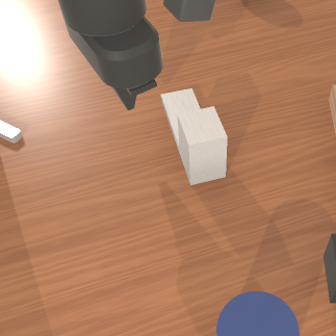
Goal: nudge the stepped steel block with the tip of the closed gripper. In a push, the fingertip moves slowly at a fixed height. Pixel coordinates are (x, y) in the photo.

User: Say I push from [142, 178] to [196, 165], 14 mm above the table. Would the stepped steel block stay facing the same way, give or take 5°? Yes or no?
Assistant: No
